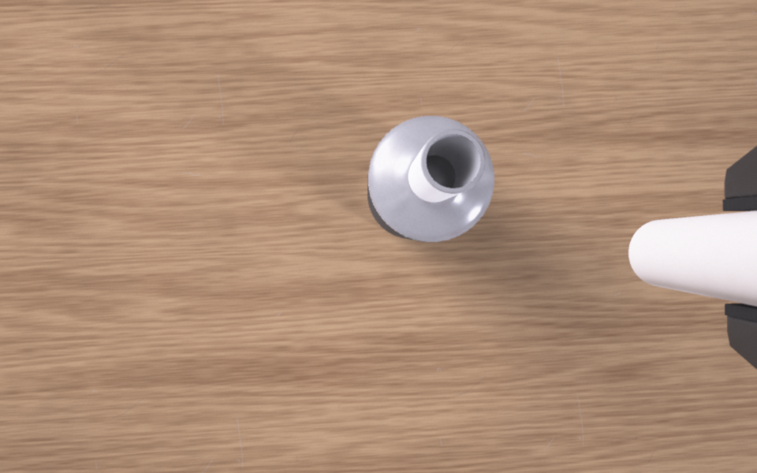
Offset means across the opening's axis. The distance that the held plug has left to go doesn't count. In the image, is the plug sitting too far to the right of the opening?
Yes
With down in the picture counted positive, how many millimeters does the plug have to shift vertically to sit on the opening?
-22.3 mm
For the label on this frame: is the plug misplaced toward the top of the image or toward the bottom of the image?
Bottom
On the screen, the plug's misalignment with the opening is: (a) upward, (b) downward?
(b) downward
